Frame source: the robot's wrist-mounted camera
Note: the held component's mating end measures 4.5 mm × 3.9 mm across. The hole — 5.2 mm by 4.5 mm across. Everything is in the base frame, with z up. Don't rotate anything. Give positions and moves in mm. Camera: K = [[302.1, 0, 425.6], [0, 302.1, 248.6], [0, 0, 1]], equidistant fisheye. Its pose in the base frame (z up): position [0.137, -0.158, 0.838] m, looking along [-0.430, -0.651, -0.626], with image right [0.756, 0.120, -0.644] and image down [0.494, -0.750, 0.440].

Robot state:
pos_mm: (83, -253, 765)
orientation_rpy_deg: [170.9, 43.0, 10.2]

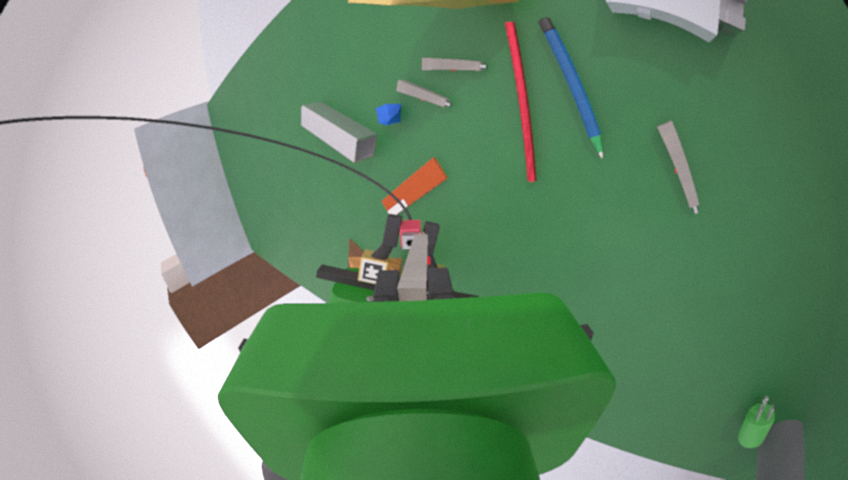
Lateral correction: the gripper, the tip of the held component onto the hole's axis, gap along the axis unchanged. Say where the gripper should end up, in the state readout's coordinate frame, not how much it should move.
(79, -259, 770)
